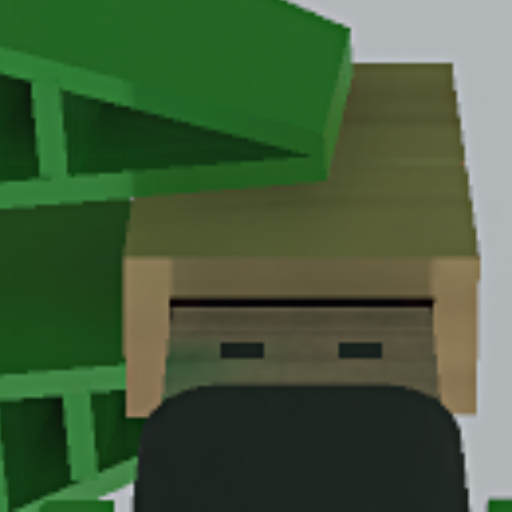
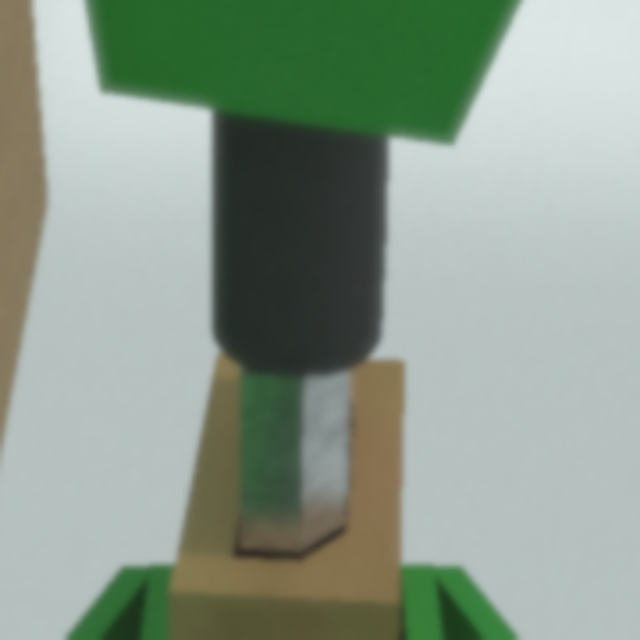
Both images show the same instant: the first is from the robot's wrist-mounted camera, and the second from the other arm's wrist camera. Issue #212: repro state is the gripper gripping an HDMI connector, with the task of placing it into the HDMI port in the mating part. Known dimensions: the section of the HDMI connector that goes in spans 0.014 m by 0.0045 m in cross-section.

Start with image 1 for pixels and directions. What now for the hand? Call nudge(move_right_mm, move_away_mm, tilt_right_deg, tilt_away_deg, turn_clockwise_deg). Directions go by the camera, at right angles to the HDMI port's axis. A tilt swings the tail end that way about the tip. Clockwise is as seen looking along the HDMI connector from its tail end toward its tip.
nudge(0.0, -0.1, 0, 0, 0)
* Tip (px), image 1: (301, 341)
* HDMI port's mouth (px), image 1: (301, 337)
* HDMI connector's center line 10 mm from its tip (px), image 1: (301, 457)
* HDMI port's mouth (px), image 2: (299, 464)
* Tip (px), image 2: (301, 461)
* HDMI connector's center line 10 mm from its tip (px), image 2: (303, 268)
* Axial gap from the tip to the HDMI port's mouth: 0.2 mm
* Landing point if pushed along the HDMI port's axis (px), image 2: (301, 464)
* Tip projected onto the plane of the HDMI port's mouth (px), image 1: (301, 339)
